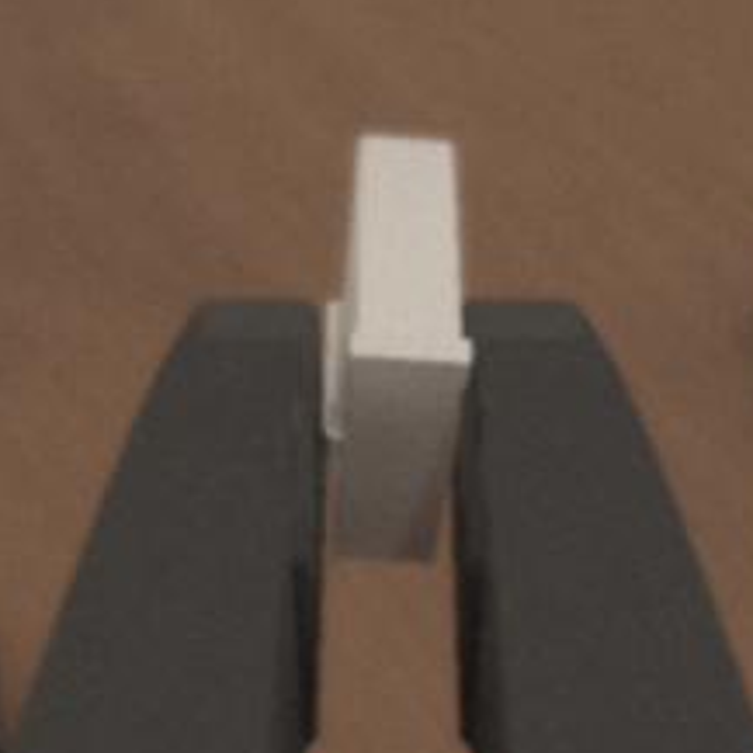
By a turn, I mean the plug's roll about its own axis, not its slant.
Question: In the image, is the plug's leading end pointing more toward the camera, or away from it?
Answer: away
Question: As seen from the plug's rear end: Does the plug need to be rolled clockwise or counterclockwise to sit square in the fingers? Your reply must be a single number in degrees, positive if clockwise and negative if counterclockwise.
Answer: -5.4
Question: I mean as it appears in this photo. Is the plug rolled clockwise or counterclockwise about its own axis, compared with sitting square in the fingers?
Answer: clockwise
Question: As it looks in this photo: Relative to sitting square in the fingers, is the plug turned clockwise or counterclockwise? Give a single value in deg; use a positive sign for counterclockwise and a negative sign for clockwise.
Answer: -5.4
